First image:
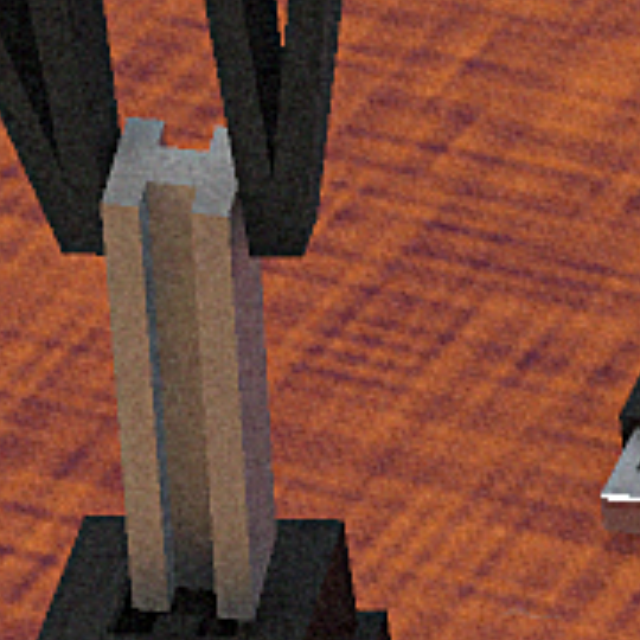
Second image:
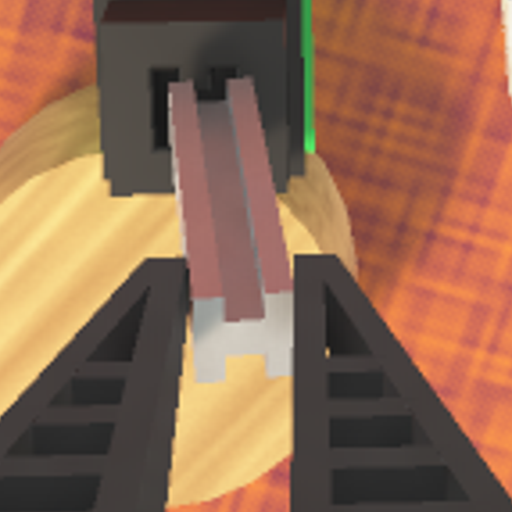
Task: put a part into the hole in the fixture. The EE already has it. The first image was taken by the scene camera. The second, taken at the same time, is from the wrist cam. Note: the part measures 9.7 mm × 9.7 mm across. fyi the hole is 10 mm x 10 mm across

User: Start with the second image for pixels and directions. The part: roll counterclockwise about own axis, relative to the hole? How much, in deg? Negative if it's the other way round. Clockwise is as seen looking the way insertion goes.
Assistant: 0

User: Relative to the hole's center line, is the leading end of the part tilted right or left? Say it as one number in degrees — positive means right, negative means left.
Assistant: -8

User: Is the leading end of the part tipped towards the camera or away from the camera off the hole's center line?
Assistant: Towards

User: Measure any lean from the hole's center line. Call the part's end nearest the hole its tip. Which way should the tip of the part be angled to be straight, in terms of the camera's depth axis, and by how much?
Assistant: Away from the camera, 8°

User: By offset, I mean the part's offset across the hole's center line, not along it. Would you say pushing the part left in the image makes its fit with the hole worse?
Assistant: No

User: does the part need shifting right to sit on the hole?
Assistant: no

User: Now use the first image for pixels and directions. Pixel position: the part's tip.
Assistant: (205, 571)

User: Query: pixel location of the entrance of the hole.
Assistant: (185, 595)

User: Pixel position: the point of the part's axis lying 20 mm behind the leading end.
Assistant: (193, 395)

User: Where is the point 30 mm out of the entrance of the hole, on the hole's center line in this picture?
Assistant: (136, 286)

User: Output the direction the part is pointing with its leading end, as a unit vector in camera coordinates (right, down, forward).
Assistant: [-0.05, 0.70, 0.71]

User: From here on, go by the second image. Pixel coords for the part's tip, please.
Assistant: (211, 116)

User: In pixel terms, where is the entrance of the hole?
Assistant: (195, 109)

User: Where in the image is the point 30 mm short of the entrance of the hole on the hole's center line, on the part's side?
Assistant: (179, 202)

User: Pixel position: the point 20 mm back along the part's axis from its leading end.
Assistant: (224, 204)

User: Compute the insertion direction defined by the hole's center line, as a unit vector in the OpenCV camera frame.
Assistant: [-0.03, -0.29, 0.96]

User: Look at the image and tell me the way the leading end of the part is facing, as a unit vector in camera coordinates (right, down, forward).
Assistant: [-0.15, -0.44, 0.88]

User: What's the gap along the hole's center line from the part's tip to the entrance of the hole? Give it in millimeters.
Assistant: 3 mm

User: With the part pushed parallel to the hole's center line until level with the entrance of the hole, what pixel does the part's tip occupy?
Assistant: (212, 109)

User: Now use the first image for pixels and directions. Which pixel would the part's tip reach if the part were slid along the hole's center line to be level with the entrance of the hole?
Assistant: (209, 596)

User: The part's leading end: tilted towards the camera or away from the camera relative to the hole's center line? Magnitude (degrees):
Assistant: 11° away
